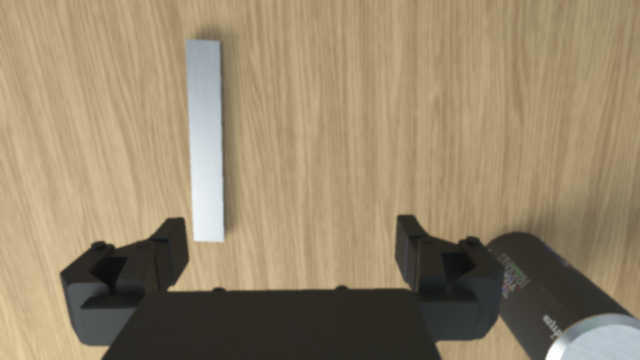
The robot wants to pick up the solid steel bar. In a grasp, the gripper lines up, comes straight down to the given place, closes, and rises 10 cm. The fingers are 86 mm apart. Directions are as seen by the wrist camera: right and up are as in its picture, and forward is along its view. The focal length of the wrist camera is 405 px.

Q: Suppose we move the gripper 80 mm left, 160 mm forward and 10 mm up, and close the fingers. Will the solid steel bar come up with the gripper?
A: Yes

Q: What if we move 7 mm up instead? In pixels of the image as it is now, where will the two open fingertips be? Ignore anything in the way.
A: [187, 221] and [395, 219]
